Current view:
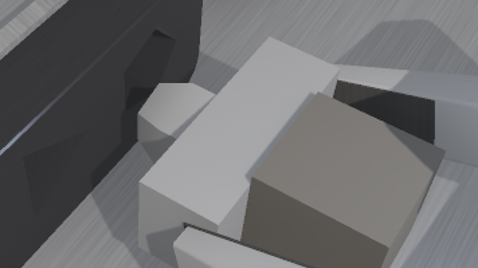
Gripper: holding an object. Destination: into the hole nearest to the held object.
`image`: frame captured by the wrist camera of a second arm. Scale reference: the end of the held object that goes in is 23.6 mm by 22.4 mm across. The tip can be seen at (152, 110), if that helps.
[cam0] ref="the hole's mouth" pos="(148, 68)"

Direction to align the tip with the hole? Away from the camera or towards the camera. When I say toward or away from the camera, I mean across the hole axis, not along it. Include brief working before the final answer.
Tip at (152, 110), hole at (148, 68)
Gap along the axis ≈ 8.9 mm
Pushed straight in, it lands at (124, 95)
Its miss has a component of 8.6 px towards the camera
Scale that way ≈ 1.55 px/mm
Offset = 8.6 / 1.55 = 5.5 mm
So: Away

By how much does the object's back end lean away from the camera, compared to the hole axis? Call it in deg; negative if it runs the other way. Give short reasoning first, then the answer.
Tip at (152, 110)
50 mm back along its center line: (329, 201)
If it were straight, that would be at (327, 206)
The difference has a component of 0.2 px towards the camera
At about 0.62 px/mm, that's 0.2 / 0.62 = 0.3 mm
Its back end leans asin(0.3 / 50) = 0° that way
So: 0

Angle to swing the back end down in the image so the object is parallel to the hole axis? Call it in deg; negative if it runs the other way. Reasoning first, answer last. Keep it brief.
Tip at (152, 110)
50 mm back along its center line: (329, 201)
If it were straight, that would be at (327, 206)
The difference has a component of 5.5 px up in the image
At about 4.28 px/mm, that's 5.5 / 4.28 = 1.3 mm
Its back end leans asin(1.3 / 50) = 1° that way, so its tip points down in the image
So: 1

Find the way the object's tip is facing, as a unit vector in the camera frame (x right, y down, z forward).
[-0.83, -0.44, 0.34]
